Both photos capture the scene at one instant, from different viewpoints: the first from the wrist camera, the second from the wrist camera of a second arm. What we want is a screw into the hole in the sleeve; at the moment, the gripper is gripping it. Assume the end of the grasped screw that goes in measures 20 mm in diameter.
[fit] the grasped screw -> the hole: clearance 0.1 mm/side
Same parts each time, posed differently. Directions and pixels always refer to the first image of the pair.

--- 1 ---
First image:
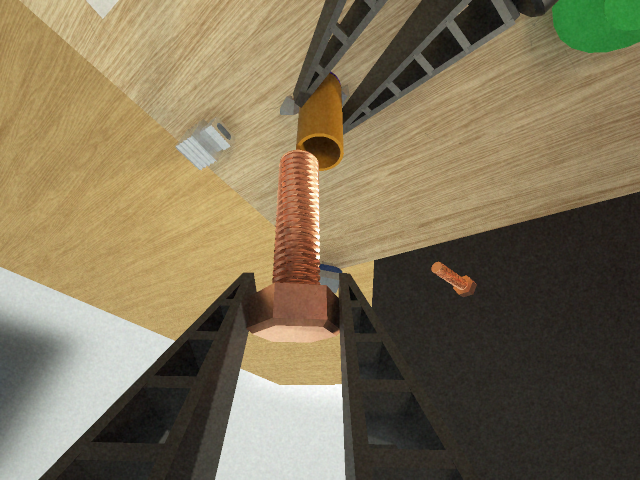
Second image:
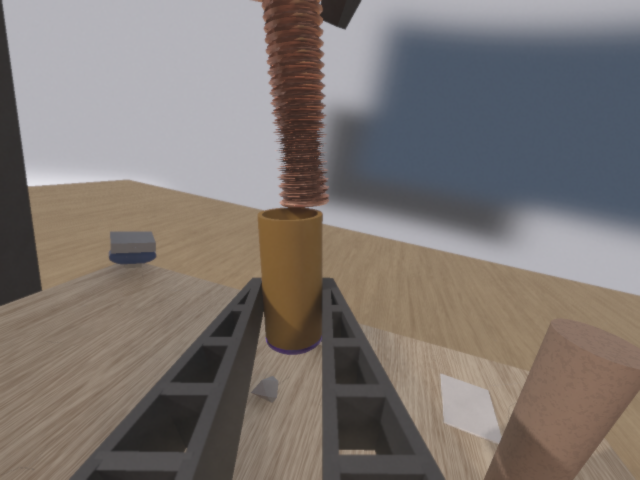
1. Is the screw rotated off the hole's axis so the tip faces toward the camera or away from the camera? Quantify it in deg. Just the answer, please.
toward, 2 deg
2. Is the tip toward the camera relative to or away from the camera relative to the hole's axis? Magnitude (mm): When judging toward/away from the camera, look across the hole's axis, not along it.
away, 5.5 mm
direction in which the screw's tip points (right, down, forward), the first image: [-0.01, -0.88, 0.47]

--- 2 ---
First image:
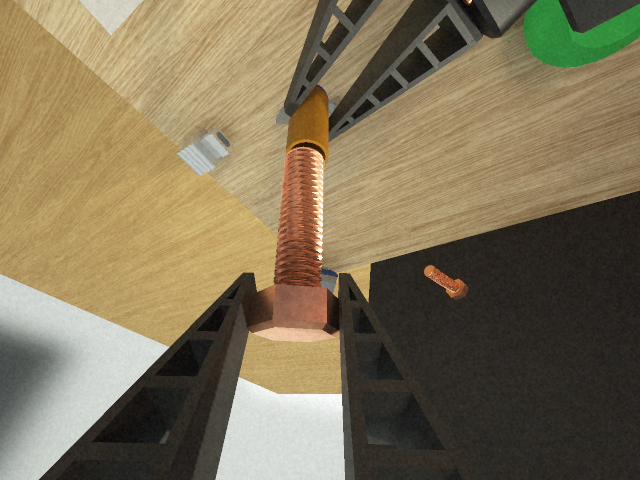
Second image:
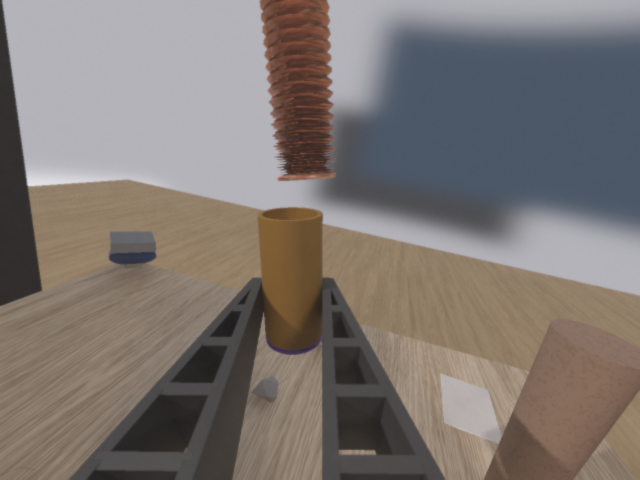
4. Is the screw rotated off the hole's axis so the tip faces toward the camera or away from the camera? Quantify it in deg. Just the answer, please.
toward, 6 deg
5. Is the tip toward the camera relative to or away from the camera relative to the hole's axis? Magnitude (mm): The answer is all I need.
toward, 9.5 mm
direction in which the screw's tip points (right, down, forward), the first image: [0.02, -0.90, 0.44]
